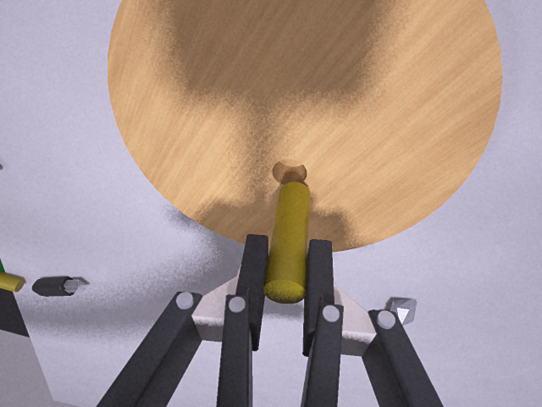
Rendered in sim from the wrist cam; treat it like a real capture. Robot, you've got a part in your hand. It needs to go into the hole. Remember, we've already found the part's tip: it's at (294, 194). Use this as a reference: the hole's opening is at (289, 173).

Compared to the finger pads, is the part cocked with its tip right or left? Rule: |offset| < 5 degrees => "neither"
neither
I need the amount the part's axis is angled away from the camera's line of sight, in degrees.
39.6 degrees
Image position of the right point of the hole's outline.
(306, 175)
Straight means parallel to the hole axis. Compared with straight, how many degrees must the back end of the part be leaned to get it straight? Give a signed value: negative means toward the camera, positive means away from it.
+4.3°
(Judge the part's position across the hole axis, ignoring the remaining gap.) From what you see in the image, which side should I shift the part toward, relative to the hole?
The left
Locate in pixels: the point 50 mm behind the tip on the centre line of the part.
(284, 290)
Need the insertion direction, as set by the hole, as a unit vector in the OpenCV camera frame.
[0.13, -0.72, 0.68]
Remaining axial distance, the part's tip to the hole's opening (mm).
6 mm
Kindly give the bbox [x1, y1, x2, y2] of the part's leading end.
[279, 181, 310, 206]
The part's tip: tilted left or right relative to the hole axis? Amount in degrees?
Left, 0.5 degrees
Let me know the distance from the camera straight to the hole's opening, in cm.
13.9 cm
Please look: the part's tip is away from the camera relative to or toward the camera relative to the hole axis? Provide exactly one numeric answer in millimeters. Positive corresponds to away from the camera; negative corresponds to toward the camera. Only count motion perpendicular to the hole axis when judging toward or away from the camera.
7
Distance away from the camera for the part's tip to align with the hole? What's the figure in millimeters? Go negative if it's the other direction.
-7
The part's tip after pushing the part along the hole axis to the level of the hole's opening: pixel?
(295, 185)
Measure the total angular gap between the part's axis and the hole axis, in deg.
4.3 degrees
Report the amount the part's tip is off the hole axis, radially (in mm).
8 mm
